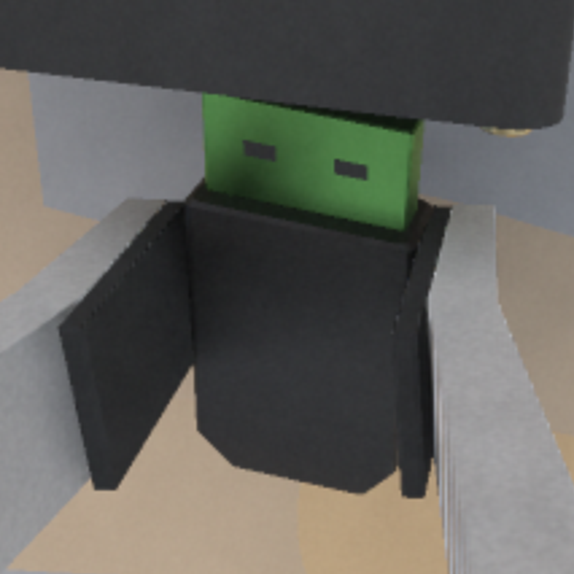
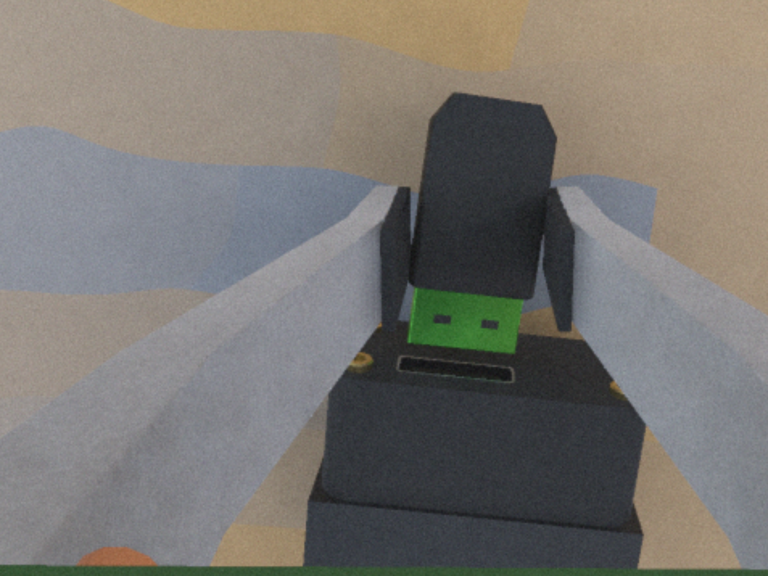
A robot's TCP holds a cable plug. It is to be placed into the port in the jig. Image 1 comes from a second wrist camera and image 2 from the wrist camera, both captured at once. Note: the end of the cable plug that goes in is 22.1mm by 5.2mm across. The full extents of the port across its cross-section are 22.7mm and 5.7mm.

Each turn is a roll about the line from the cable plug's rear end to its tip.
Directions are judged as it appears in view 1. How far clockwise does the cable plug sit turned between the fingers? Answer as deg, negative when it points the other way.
8
